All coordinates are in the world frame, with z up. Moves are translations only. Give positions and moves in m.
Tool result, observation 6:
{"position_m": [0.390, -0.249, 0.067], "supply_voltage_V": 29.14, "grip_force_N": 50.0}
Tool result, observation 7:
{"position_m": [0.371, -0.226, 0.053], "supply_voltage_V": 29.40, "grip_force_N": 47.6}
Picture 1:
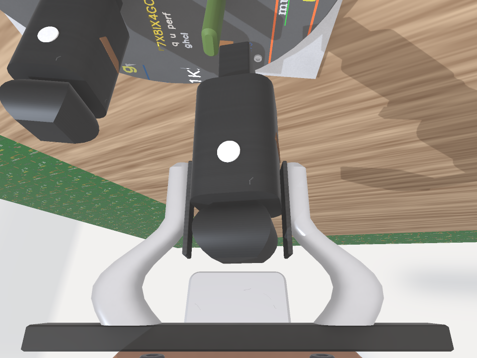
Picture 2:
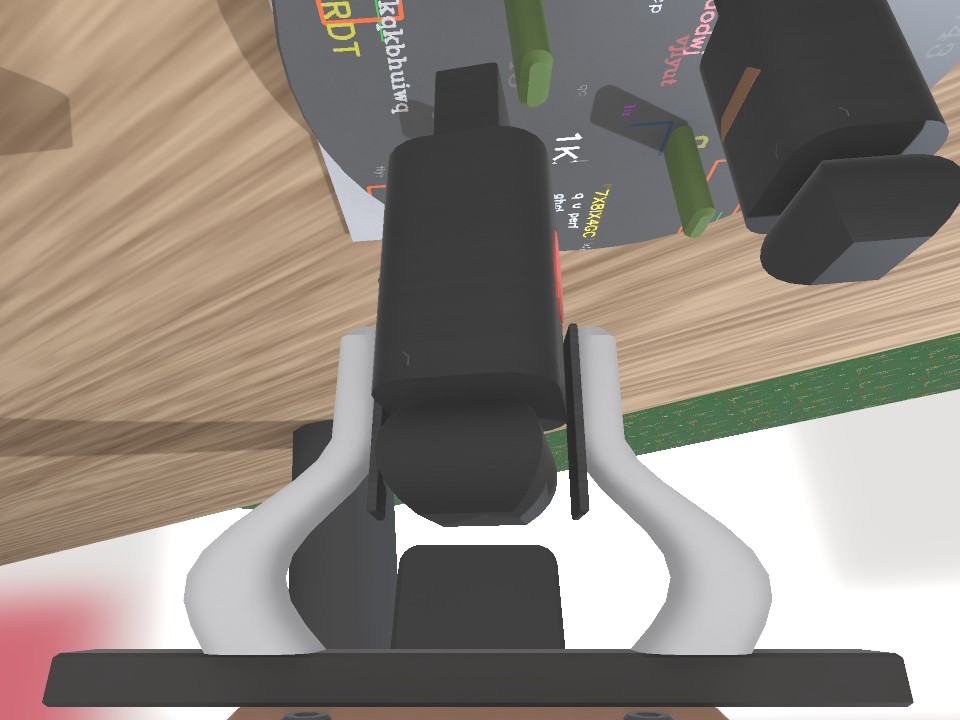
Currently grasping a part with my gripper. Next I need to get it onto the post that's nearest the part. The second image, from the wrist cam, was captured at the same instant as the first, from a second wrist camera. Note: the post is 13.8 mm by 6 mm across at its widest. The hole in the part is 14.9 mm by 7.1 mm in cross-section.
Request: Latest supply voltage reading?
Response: 29.40 V
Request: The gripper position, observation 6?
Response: [0.390, -0.249, 0.067]
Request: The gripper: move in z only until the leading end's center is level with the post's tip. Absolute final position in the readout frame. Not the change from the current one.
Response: [0.371, -0.226, 0.047]
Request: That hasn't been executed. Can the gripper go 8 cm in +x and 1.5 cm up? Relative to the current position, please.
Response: [0.080, 0.000, 0.015]
